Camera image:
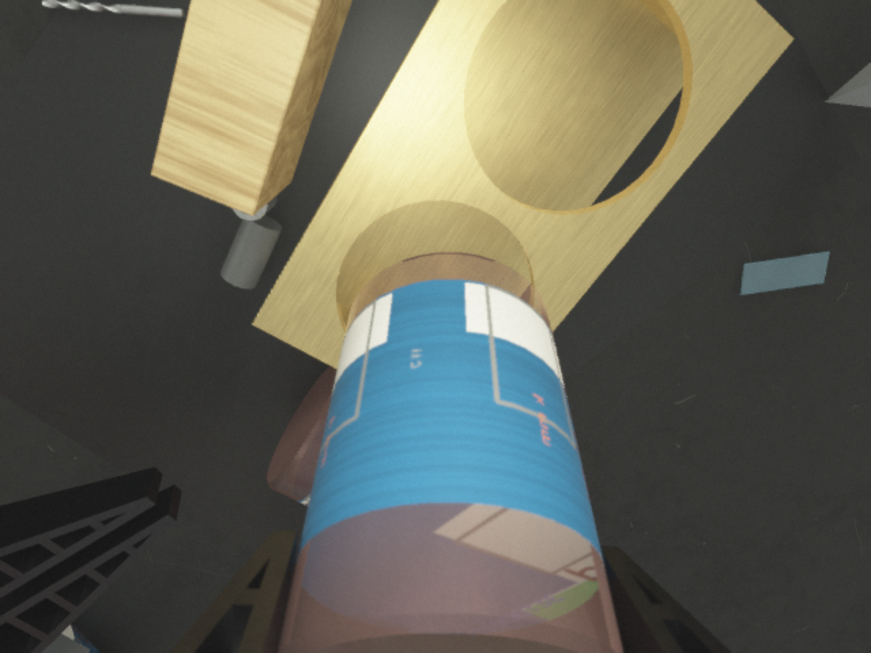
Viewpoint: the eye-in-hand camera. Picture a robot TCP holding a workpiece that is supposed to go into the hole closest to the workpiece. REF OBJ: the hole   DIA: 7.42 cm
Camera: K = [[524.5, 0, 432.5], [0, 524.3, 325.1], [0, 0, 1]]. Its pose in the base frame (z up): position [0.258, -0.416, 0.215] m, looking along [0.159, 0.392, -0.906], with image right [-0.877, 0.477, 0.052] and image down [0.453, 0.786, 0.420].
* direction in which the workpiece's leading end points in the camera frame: [0.02, -0.67, 0.75]
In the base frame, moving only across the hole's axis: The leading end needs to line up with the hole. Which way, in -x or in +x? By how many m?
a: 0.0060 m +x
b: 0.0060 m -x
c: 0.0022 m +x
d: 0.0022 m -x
c
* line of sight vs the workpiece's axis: 42.3°
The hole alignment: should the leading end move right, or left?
left
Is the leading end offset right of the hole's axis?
yes
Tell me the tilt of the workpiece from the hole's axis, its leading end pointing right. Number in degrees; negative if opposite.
6.6
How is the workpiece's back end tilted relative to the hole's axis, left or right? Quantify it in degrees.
6.6° left
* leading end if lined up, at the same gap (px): (441, 333)
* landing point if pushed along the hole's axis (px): (442, 298)
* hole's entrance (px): (436, 300)
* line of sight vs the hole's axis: 22.4°
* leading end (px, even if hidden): (448, 331)
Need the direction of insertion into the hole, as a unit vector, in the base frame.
[0.00, 0.00, -1.00]
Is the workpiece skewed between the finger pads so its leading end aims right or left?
right
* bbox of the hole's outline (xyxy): [336, 200, 534, 384]
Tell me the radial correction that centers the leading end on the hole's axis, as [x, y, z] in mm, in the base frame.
[2.2, -0.7, 0.0]
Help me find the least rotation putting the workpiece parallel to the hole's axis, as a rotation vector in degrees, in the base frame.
[13, -12, 0]
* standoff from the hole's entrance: 0.0283 m
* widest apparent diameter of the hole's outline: 199 px
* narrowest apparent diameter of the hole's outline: 183 px
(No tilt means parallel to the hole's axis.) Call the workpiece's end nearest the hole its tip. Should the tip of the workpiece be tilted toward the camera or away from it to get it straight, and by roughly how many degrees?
Away from the camera, 16.0°
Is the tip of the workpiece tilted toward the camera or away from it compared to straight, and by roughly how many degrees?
Toward the camera, 16.0°
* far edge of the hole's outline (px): (450, 383)
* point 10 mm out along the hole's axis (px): (437, 310)
